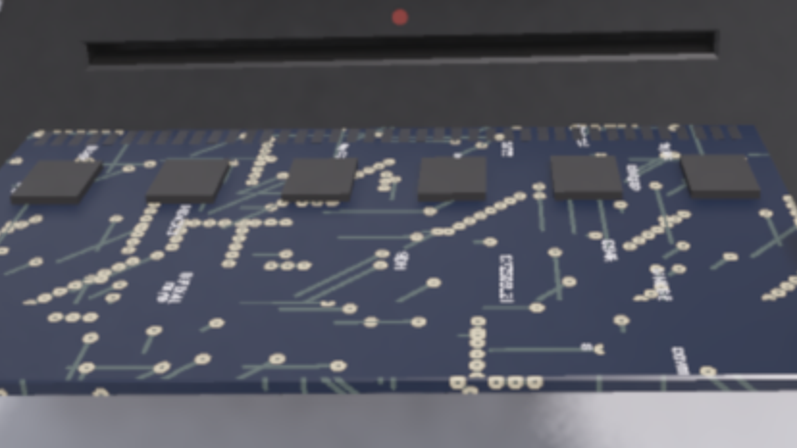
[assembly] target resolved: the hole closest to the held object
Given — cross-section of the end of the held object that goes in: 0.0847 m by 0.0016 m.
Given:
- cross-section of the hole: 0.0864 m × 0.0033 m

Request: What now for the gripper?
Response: Tilt the held object's tail end 2° away from the viewer, pivoting on its leading end. Then push it straight in.
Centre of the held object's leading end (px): (392, 133)
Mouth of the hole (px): (401, 50)
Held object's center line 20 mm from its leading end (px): (376, 217)
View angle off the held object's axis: 26°
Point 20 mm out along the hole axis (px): (393, 114)
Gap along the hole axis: 0.0247 m
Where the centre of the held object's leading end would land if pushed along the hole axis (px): (402, 50)
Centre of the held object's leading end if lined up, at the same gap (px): (391, 132)
